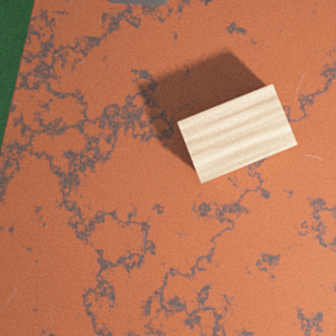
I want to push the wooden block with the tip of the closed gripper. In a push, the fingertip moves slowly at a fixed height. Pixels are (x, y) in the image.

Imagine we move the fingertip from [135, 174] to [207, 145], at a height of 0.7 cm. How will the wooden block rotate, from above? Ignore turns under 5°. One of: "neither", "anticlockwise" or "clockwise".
neither

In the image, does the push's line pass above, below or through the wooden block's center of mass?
Through it

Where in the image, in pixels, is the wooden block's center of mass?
[237, 133]

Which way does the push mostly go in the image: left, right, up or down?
right
